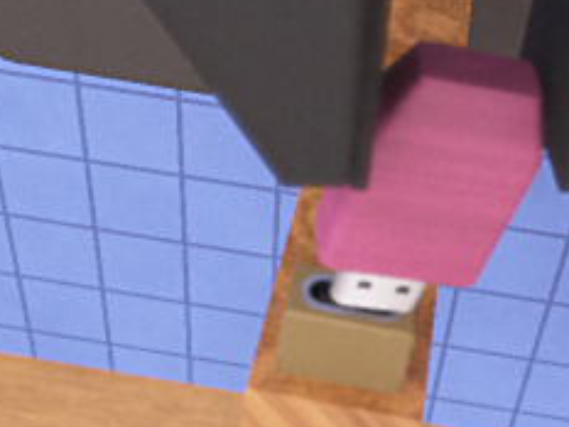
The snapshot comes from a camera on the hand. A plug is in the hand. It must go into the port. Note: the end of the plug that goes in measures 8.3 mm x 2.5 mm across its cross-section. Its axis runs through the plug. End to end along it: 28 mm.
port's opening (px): (354, 297)
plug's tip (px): (372, 299)
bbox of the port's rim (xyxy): [308, 279, 399, 315]
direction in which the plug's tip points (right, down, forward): [-0.29, 0.70, 0.65]
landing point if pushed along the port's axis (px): (369, 310)
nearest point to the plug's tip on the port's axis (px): (356, 285)
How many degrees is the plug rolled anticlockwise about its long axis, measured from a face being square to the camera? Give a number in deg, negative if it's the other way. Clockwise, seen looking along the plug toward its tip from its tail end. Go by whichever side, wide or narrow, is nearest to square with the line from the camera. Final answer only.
+24
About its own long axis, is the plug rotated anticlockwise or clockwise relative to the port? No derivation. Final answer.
anticlockwise
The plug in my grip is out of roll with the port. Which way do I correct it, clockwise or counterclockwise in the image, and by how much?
Clockwise, by 13°.
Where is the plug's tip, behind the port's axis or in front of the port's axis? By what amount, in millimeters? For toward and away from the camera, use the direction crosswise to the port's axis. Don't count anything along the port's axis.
in front, 1.2 mm
